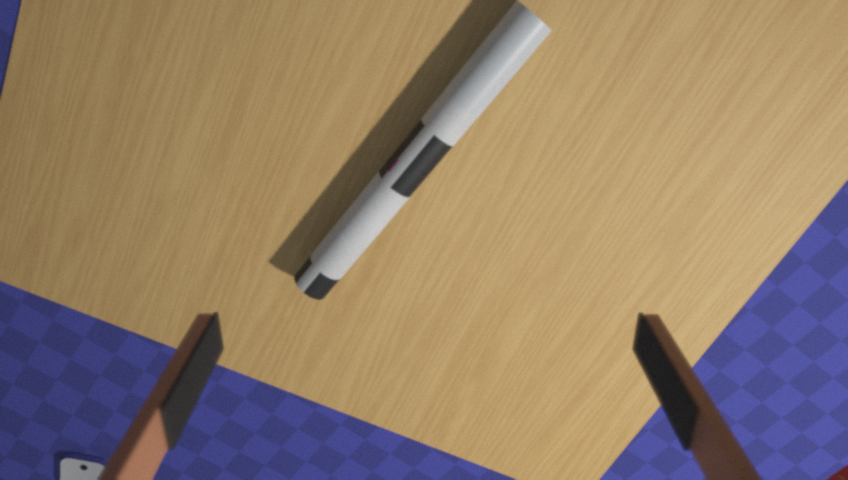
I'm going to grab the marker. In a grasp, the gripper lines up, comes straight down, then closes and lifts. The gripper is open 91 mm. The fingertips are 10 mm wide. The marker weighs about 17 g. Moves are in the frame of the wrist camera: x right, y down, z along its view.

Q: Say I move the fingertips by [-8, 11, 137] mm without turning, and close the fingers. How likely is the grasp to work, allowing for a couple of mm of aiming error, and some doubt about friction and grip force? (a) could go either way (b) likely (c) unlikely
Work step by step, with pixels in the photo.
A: Open fingertips: [303, 311] and [512, 311]
Their height above the table: 7 mm
Way in: clear.
Between the pads: nothing. They close 4 mm to the side of it.
Answer: c

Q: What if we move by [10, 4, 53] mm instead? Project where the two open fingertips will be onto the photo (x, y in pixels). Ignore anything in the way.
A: [311, 317] and [611, 317]
